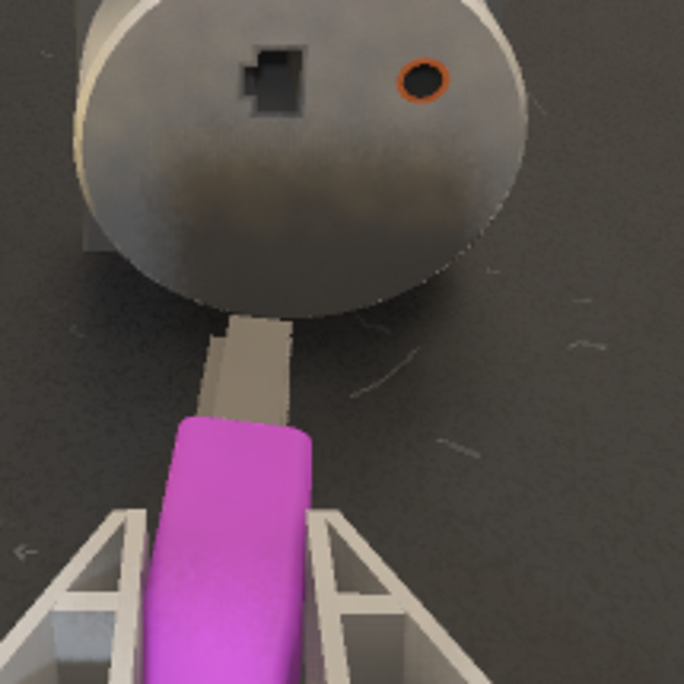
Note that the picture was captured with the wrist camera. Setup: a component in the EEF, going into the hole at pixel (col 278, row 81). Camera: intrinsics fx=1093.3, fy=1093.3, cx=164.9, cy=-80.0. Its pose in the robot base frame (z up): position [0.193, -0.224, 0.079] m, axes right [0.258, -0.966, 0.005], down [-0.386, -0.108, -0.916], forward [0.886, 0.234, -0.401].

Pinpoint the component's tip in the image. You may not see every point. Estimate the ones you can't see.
(260, 356)
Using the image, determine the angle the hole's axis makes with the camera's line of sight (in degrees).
32.7°
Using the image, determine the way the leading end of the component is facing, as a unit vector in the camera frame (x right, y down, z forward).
[0.18, -0.40, 0.90]
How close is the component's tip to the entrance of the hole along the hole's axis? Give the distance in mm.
53.3 mm
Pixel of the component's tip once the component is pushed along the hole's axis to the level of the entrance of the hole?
(228, 95)
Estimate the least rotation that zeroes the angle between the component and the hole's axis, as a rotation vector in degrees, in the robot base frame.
[0, 0, 11]
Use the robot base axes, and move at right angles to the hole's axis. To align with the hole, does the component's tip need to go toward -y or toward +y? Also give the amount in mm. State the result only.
-y, 7.5 mm
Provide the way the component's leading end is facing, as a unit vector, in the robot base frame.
[1.00, 0.08, 0.00]
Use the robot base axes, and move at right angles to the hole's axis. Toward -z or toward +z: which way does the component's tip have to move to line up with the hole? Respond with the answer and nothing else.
+z
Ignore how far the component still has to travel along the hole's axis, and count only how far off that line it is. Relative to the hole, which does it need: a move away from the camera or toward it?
toward
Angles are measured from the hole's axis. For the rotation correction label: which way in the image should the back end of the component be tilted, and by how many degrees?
Right, 10.8°
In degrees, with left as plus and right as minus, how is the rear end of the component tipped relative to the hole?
+10.8°
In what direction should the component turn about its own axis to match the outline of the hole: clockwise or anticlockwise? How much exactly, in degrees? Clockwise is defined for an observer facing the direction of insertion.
Clockwise, 2.3°
